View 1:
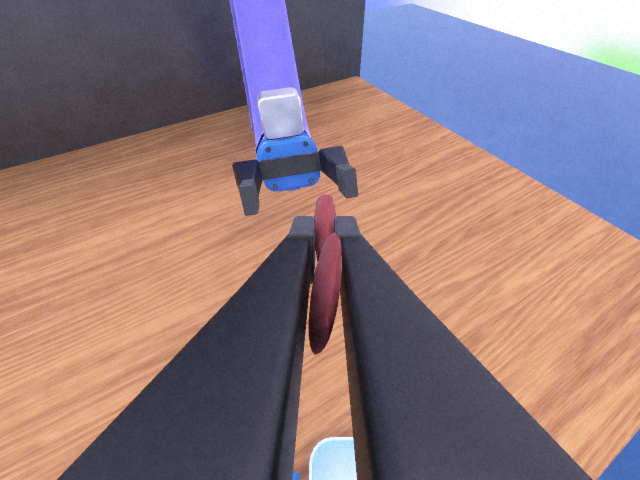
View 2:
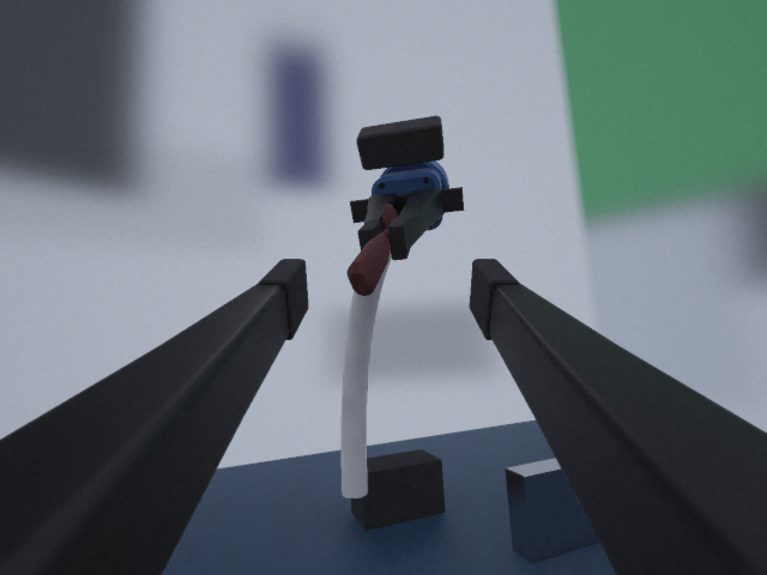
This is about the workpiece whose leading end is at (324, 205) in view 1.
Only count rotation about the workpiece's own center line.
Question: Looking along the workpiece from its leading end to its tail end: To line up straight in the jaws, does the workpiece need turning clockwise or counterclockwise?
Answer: Clockwise
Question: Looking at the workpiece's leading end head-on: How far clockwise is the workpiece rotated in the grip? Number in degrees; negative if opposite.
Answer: -13.2
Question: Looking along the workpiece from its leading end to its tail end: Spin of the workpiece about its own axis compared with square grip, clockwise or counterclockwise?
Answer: Counterclockwise
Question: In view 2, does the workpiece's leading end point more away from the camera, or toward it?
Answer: Toward
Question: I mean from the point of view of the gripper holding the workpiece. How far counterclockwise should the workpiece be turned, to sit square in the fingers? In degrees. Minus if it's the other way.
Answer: 13.2
